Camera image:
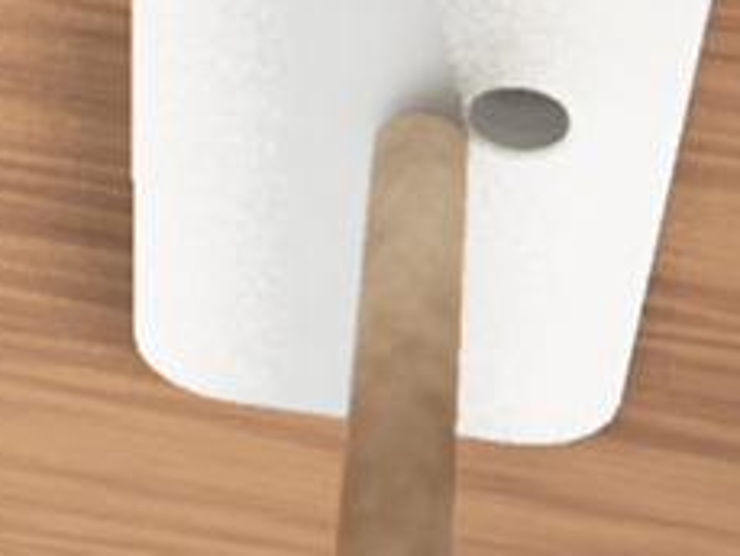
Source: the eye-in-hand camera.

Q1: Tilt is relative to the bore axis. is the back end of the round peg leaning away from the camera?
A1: no
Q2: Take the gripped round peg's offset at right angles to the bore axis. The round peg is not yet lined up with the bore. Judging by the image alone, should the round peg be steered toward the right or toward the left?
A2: Toward the right
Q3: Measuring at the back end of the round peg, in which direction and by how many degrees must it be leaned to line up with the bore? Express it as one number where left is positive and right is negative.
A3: +2°
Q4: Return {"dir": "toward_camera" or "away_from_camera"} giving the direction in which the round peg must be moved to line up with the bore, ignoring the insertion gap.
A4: {"dir": "toward_camera"}
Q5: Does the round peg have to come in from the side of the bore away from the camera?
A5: Yes
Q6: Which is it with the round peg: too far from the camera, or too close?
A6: Too far from the camera, 2.1 mm.
